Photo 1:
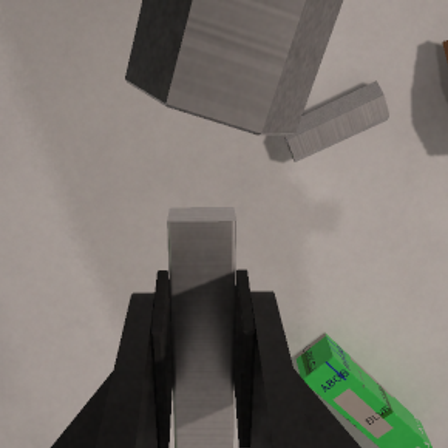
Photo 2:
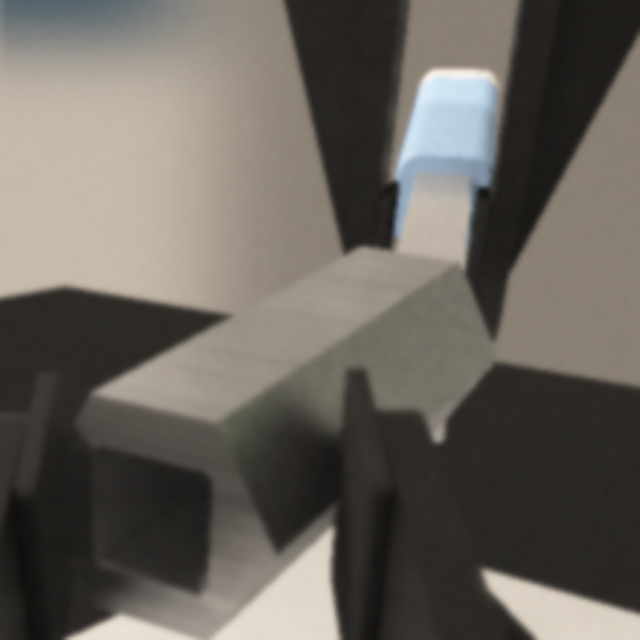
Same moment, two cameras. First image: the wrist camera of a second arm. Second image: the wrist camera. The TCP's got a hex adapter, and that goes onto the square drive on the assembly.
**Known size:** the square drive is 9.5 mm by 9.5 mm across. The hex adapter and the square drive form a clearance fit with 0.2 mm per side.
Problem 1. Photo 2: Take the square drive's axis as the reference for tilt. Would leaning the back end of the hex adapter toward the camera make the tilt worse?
Yes

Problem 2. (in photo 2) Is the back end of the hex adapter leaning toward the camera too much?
Yes

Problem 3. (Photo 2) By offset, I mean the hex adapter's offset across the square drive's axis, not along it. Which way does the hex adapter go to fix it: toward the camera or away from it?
Away from the camera, 13.6 mm.

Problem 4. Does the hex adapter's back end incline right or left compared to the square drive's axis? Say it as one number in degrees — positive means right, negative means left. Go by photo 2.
-18

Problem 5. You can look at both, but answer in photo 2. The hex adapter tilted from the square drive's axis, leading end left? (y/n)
no

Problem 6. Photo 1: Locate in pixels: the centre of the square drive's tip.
(201, 214)

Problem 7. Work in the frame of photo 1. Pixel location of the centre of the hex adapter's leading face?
(211, 109)

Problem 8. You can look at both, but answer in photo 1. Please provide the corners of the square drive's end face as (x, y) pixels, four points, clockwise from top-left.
(169, 207), (233, 206), (237, 221), (166, 222)

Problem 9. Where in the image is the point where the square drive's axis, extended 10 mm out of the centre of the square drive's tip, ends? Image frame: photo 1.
(201, 139)

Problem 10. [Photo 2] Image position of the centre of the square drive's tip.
(406, 402)

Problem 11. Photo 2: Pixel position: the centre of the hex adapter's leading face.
(400, 339)

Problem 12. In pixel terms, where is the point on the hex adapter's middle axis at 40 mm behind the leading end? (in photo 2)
(209, 478)

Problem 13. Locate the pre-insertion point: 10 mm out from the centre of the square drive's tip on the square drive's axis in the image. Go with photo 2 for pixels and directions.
(399, 440)

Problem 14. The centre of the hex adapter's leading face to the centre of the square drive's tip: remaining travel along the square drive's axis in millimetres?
14.6 mm

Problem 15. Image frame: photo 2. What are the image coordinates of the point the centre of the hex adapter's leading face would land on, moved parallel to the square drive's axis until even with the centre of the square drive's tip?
(410, 289)

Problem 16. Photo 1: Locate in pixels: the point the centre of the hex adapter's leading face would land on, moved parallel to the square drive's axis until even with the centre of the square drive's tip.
(211, 237)

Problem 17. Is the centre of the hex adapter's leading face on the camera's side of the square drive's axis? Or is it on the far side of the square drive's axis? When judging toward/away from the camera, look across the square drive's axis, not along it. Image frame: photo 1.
camera's side
